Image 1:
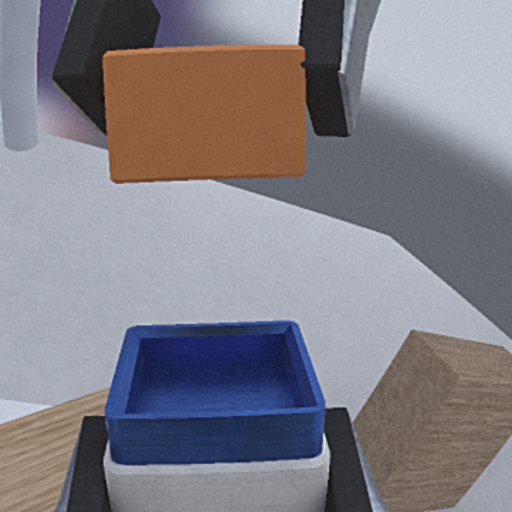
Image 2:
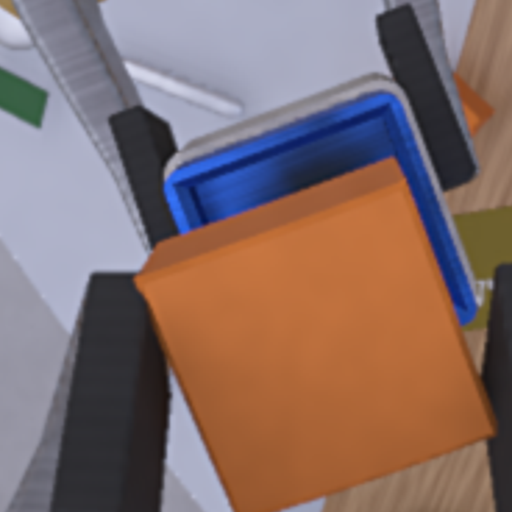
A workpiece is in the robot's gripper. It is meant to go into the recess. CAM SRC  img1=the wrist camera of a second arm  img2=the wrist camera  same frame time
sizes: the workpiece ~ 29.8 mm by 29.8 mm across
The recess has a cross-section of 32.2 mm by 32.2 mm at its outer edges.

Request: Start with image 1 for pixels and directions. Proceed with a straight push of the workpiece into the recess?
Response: Yes. It's lined up and straight, so slide it straight in.
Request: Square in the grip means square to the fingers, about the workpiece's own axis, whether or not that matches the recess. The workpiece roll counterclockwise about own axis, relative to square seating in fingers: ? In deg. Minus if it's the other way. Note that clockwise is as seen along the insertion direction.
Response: +19.4
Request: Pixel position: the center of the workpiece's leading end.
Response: x=207, y=165
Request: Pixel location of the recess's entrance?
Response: x=213, y=363
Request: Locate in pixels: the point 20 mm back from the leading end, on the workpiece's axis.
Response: x=203, y=52
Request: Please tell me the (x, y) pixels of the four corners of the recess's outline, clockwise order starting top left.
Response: x=140, y=331, x=284, y=326, x=306, y=402, x=123, y=408
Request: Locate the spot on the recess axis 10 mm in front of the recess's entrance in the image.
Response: x=211, y=317
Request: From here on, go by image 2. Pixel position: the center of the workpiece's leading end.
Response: x=319, y=312
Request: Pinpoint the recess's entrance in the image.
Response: x=321, y=250
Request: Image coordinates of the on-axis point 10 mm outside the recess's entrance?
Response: x=322, y=264
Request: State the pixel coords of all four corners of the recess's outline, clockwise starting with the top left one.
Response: x=186, y=190, x=383, y=116, x=455, y=307, x=261, y=377
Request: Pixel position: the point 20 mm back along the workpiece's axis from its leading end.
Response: x=319, y=361
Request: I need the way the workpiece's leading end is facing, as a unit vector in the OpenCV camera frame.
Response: [0.02, 0.05, 1.00]
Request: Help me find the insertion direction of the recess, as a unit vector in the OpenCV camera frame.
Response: [0.02, 0.05, 1.00]
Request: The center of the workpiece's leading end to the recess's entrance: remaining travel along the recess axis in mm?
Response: 39.4 mm
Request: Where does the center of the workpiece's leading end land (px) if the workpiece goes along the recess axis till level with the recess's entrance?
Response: x=319, y=246
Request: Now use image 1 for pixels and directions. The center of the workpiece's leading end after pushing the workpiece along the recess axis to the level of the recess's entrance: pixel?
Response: x=214, y=364
